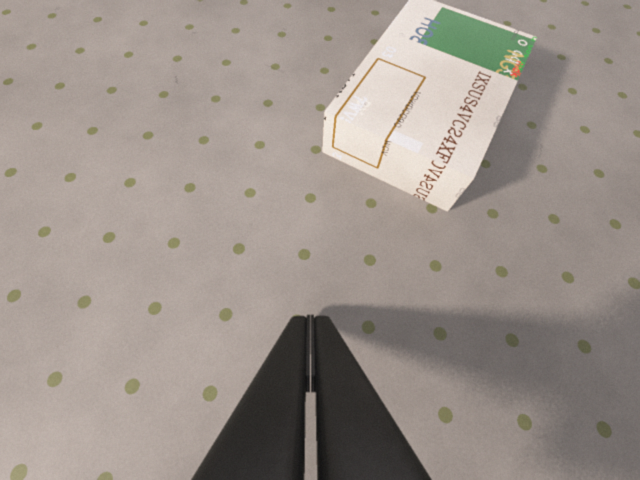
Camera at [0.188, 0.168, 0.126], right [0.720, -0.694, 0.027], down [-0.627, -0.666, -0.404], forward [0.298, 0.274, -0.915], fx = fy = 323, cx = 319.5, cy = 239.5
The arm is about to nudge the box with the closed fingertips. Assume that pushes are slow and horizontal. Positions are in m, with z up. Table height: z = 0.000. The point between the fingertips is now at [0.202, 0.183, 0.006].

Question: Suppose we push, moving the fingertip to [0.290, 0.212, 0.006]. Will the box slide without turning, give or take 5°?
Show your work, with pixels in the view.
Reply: The push goes from [310, 321] to [402, 145].
In the view, it goes mostly up.
The center of mass is at [429, 94]. Projected to the push's height, it's at [425, 105].
The push's line passes through the center of mass.
Pushing up, through the center of mass, slides it with almost no turn.
Answer: Yes
